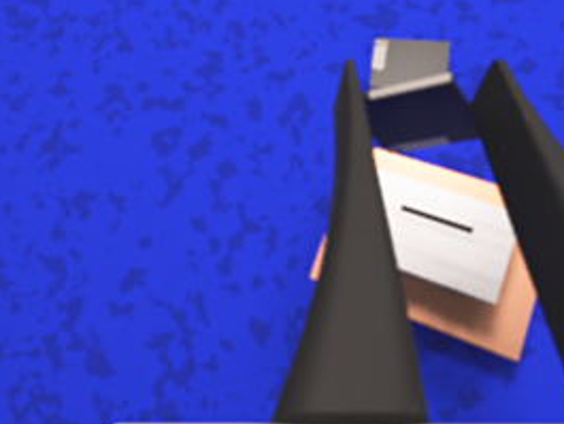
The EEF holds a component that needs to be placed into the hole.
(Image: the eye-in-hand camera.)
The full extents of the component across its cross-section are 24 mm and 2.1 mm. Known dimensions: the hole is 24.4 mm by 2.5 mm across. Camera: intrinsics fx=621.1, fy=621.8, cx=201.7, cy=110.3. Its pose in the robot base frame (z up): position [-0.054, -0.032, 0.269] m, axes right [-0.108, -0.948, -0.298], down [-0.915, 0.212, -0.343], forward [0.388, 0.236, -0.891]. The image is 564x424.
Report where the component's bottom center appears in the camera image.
(436, 143)
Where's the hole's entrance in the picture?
(436, 218)
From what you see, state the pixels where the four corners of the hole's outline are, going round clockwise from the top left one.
(401, 203), (474, 227), (472, 234), (399, 210)
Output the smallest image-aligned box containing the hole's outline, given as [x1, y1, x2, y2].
[399, 203, 474, 234]
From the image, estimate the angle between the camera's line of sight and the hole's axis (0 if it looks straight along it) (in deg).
11
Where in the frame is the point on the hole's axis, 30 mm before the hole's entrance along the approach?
(440, 200)
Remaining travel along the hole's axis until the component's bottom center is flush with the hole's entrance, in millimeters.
Unclear from nearly end-on: roughly 58 to 82 mm. A look from the side would settle it.
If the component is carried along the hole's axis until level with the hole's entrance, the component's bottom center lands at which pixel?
(429, 201)
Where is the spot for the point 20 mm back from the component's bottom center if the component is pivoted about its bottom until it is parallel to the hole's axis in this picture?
(440, 116)
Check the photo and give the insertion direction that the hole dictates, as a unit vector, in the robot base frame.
[0.00, 0.00, -1.00]
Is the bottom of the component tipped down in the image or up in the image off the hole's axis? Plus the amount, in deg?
6° down
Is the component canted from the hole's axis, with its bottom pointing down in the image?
yes
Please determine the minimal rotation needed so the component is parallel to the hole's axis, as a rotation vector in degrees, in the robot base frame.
[17, -8, 0]
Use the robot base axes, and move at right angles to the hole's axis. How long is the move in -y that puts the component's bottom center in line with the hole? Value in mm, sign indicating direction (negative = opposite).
0.8
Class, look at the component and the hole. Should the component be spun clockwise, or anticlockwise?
clockwise
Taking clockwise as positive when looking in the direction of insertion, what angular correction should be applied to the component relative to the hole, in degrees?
23°
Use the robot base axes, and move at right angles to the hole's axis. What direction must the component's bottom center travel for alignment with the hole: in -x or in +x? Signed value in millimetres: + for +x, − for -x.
-6.3
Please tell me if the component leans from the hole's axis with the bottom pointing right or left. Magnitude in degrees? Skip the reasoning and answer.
17° right
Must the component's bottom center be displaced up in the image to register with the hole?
no
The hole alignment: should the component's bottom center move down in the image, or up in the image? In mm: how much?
6.1 mm down
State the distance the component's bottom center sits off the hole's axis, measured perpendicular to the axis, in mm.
6.3
